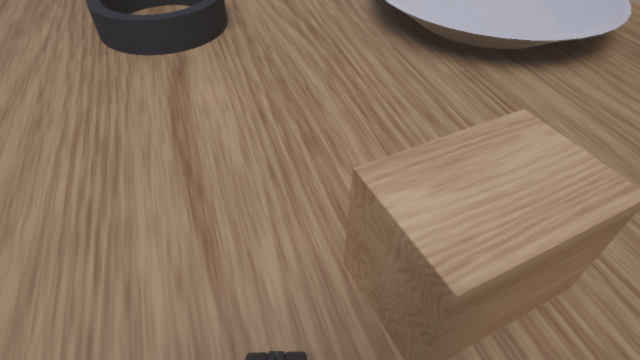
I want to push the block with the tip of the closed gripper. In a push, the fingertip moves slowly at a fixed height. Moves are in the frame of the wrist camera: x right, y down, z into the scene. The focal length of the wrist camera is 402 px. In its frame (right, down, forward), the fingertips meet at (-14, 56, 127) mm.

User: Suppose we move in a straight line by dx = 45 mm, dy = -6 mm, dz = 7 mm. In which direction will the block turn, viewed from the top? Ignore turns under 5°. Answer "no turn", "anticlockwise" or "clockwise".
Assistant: anticlockwise

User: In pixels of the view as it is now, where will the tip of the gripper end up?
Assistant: (414, 333)

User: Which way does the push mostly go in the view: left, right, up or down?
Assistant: right

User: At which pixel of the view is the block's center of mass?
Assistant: (473, 235)

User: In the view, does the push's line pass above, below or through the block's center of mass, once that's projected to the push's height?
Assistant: Below it

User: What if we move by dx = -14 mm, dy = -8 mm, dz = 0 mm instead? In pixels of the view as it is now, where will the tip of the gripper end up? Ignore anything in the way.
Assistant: (233, 332)

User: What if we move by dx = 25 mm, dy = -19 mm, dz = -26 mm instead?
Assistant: (366, 331)

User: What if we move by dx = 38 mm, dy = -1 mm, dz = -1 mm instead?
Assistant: (397, 358)
